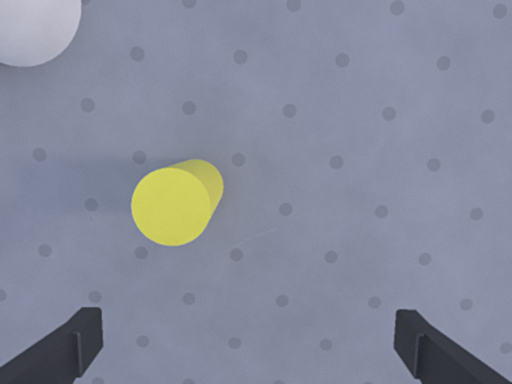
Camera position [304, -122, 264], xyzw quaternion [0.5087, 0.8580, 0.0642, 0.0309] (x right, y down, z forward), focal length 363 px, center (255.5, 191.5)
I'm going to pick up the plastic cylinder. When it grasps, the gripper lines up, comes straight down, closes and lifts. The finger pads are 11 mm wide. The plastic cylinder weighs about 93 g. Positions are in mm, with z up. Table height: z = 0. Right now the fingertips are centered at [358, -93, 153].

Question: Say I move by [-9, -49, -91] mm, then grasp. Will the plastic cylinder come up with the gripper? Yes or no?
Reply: Yes
